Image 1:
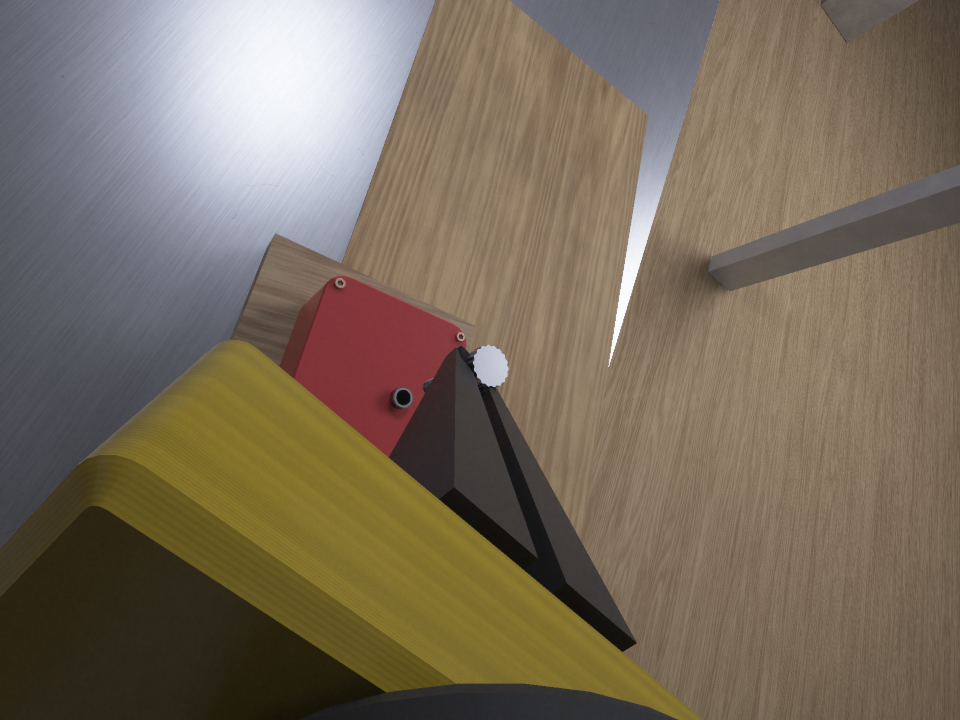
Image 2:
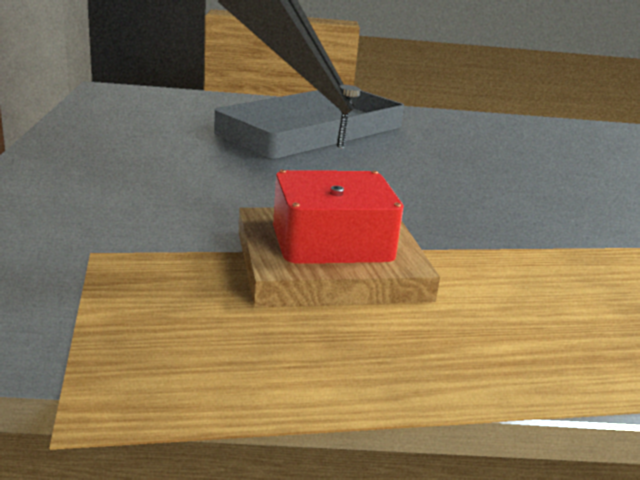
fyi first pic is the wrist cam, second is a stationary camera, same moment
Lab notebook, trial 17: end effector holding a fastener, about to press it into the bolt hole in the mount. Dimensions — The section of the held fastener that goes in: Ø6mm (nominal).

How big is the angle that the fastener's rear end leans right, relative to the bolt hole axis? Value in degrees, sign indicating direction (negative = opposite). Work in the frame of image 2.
3.6

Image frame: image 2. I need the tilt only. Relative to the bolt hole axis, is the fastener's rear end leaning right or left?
Right

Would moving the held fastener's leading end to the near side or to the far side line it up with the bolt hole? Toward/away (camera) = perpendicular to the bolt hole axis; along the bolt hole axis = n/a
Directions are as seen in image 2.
Near side

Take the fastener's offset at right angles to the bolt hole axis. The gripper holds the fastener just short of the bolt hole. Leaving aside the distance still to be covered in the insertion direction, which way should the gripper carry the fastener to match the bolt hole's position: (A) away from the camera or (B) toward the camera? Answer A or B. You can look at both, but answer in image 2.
B

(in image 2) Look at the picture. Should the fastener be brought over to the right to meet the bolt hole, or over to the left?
right

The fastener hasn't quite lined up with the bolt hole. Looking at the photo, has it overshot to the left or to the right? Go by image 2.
It has overshot to the left.
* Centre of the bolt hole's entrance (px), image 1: (403,397)
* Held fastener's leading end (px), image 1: (428,387)
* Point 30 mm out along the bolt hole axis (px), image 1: (434,389)
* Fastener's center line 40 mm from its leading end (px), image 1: (486,367)
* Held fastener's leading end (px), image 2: (340,146)
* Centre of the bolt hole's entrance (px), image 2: (337,187)
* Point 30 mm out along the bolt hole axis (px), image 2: (341,148)
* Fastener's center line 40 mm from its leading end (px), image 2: (349,91)
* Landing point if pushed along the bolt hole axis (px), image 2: (336,186)
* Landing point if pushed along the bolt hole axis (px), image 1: (398,396)
